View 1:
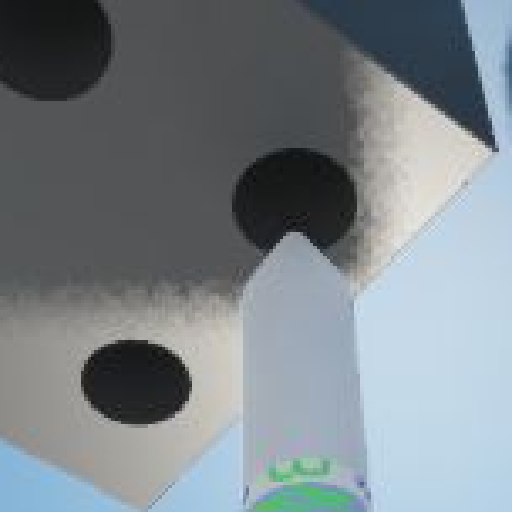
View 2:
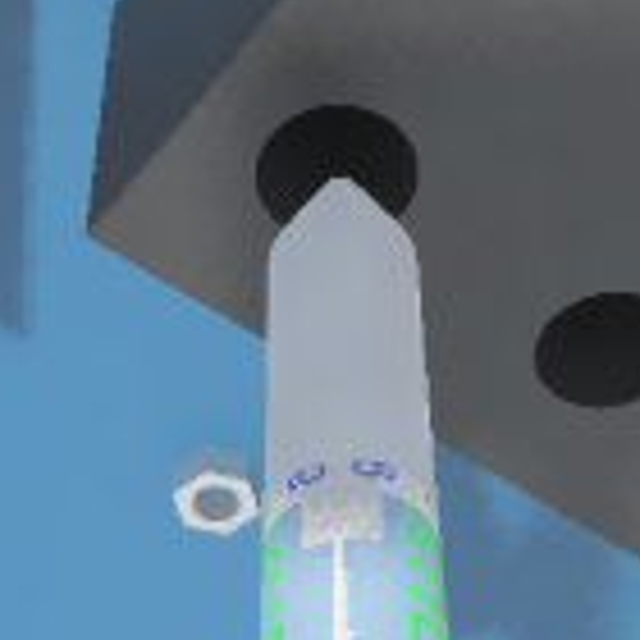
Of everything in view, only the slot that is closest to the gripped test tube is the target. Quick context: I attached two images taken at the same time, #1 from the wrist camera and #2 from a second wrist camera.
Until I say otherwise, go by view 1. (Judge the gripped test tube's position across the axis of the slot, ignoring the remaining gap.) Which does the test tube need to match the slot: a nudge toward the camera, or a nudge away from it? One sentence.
It needs a nudge toward the camera.
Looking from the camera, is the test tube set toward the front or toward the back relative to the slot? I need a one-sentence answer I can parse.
It is set toward the back.
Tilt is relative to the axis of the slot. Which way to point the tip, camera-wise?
Away from the camera.
